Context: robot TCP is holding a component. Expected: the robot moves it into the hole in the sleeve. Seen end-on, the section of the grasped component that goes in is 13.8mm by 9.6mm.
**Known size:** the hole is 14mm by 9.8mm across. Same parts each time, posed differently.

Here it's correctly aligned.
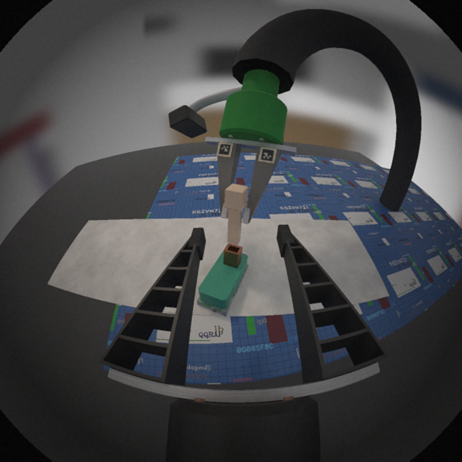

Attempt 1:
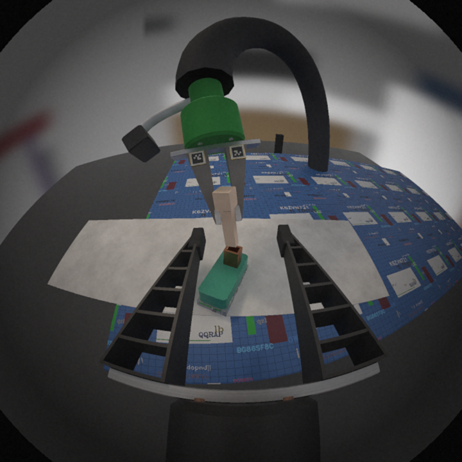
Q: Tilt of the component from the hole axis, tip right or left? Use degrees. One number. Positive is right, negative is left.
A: 10

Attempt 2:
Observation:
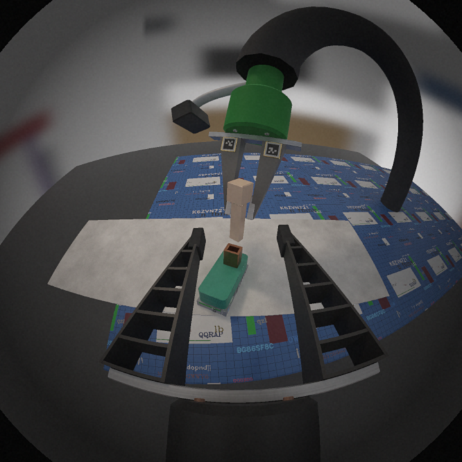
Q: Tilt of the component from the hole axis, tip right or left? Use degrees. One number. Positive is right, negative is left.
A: -1

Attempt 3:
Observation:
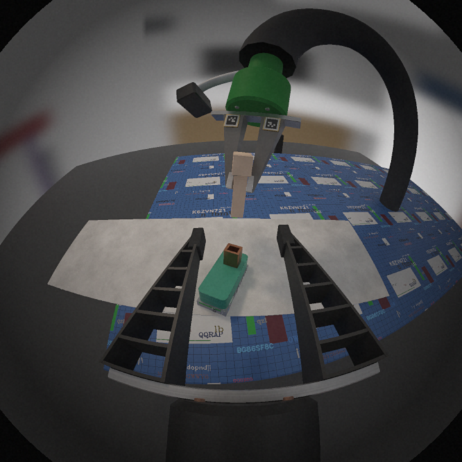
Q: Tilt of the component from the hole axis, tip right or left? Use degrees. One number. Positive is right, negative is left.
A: -2

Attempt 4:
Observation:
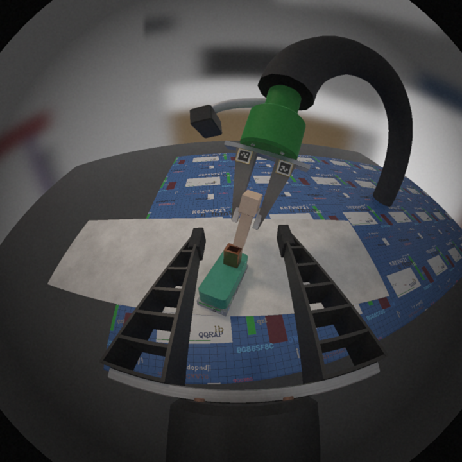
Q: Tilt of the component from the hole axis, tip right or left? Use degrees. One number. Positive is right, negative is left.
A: -9

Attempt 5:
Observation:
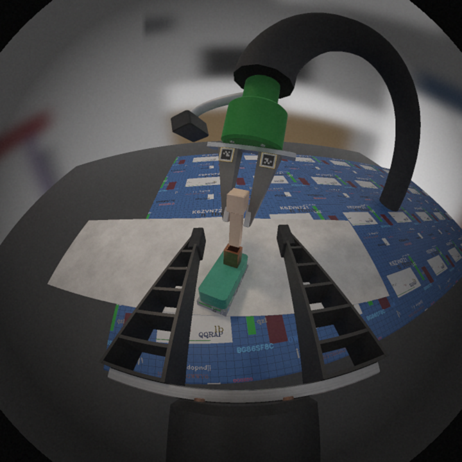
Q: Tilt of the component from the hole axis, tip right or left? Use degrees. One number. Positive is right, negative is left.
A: 0

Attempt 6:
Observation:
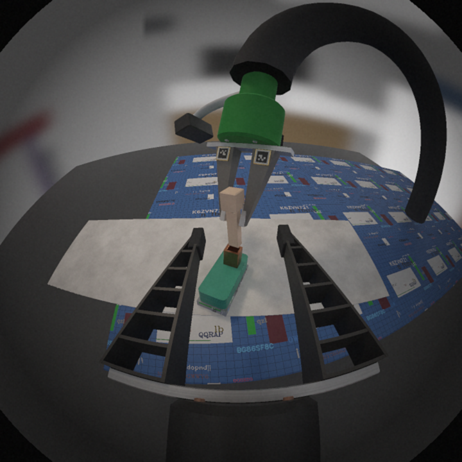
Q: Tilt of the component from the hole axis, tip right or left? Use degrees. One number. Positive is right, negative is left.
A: 6

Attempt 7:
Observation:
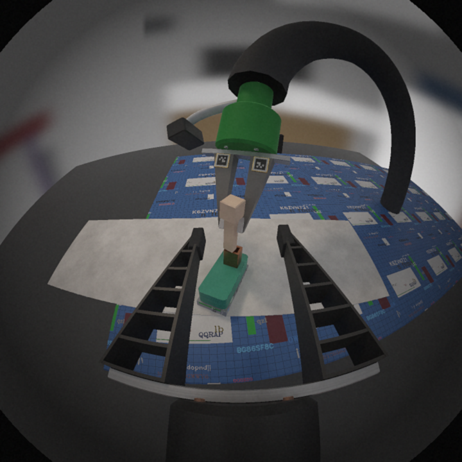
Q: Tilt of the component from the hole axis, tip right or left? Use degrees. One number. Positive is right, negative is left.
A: -1
